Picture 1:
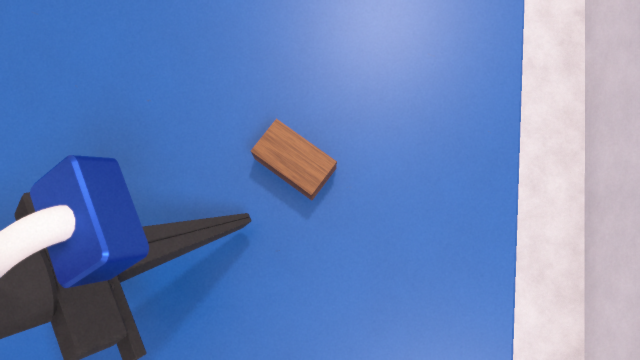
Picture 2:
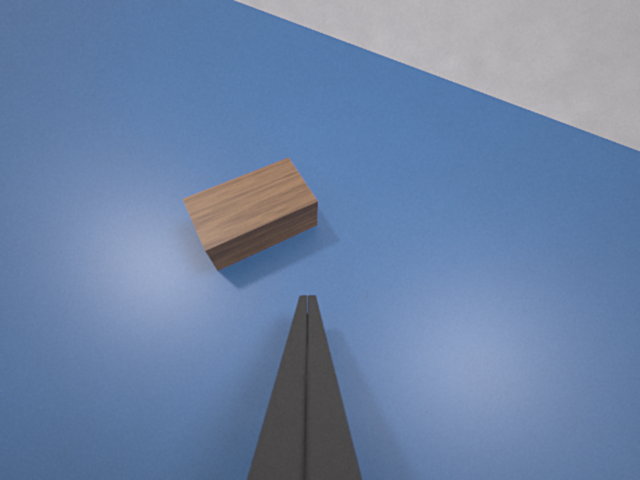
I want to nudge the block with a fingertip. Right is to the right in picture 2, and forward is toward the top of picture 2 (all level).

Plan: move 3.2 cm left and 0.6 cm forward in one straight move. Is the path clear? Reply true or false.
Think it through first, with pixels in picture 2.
Path of the gripper's tip: (307, 307) to (230, 293)
Height above the table: 1.5 cm to 1.5 cm
Nothing is in the way.
Answer: true
